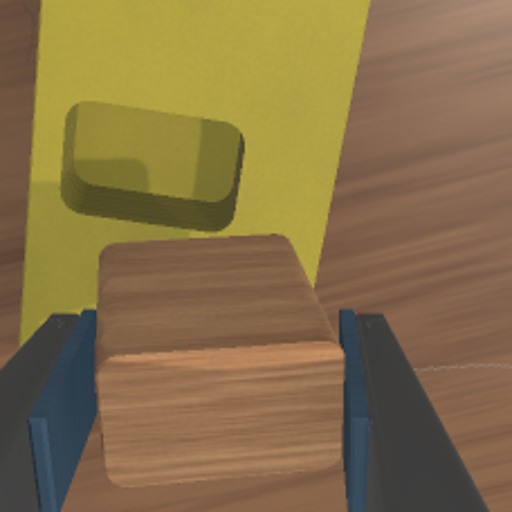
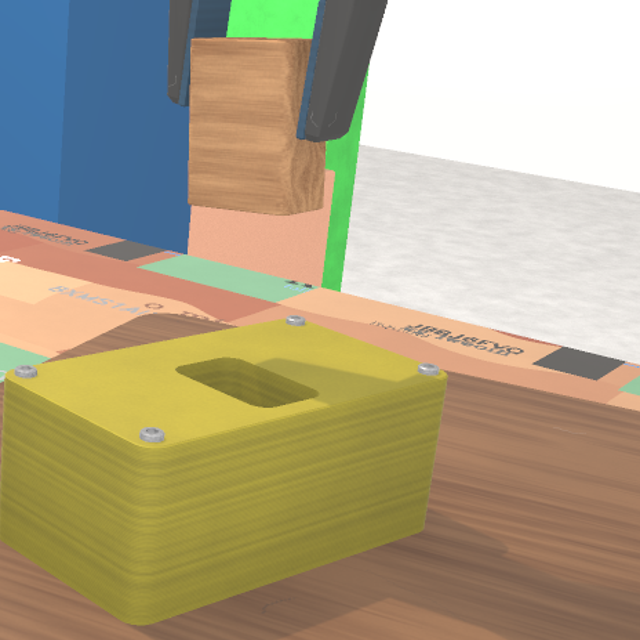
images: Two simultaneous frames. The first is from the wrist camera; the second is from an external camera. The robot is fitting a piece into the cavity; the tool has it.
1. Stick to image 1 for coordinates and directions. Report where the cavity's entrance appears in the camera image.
[152, 168]

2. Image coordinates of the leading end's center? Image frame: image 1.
[198, 292]

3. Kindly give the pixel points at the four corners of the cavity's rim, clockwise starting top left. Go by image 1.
[66, 96], [248, 125], [231, 235], [58, 211]

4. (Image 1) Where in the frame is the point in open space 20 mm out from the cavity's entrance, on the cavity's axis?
[146, 197]

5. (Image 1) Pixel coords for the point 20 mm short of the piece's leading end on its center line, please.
[209, 344]

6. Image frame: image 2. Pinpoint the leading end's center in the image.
[254, 206]

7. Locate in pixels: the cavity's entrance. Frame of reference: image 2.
[246, 381]

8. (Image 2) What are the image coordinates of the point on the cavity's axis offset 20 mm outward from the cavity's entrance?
[254, 307]

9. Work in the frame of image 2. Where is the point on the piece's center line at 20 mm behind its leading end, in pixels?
[257, 127]

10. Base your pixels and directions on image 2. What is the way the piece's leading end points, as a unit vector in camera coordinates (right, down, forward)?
[0.00, 0.96, 0.29]

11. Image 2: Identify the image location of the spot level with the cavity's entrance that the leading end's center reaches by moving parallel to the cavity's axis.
[238, 364]

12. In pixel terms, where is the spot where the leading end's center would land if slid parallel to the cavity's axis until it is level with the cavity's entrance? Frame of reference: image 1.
[201, 213]

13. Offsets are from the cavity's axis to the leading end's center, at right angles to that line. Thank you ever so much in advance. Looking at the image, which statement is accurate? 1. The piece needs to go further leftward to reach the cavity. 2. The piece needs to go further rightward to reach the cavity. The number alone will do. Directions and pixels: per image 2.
2

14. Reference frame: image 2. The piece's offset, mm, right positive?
-2.5 mm

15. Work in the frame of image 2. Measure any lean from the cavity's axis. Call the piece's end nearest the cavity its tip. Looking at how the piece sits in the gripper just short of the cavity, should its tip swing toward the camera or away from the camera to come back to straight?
Its tip should swing 3° away from the camera.

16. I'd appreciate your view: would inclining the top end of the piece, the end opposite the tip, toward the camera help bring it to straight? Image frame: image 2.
Yes

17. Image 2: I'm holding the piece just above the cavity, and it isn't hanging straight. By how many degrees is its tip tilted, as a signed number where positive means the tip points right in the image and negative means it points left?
4°

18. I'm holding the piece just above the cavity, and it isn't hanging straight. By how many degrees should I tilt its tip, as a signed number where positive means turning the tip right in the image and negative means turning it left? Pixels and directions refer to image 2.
-4°

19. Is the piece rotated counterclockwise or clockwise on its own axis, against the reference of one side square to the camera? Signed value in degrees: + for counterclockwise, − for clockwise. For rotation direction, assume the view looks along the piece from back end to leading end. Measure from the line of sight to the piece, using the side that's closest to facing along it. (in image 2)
-35

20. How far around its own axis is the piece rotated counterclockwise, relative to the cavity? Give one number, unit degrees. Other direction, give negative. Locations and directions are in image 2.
10

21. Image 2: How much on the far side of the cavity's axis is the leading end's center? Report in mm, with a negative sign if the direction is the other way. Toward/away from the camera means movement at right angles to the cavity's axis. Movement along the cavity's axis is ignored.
13.3

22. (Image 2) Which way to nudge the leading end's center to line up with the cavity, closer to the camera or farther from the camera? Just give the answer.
closer

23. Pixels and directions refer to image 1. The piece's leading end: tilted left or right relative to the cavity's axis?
left
